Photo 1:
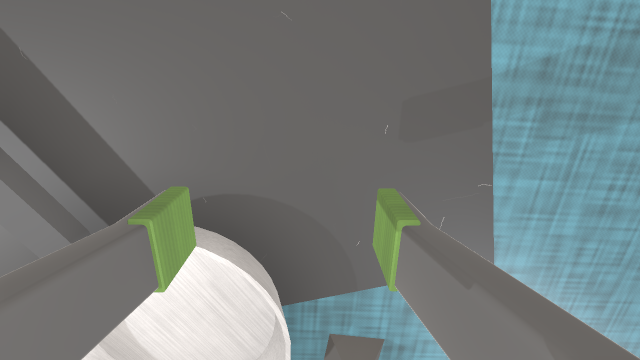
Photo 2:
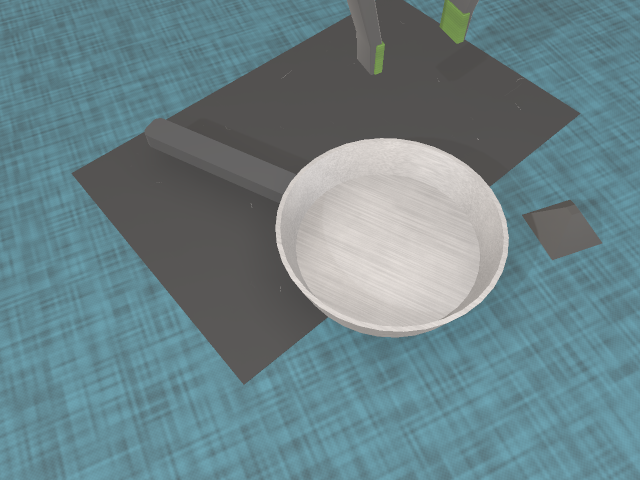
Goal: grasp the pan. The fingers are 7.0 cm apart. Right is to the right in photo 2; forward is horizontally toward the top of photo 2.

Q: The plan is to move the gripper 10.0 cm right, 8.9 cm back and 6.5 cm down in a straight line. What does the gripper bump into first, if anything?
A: The pan
